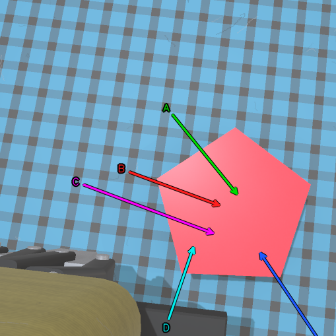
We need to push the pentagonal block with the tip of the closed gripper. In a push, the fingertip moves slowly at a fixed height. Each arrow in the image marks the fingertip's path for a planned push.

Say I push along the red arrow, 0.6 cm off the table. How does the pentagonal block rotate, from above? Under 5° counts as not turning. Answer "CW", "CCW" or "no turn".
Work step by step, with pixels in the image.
The push goes from (129, 172) to (218, 205).
In the image, it goes mostly right.
The center of mass is at (231, 207).
The push's line passes through the center of mass.
Pushing right, through the center of mass, slides it with almost no turn.
Answer: no turn
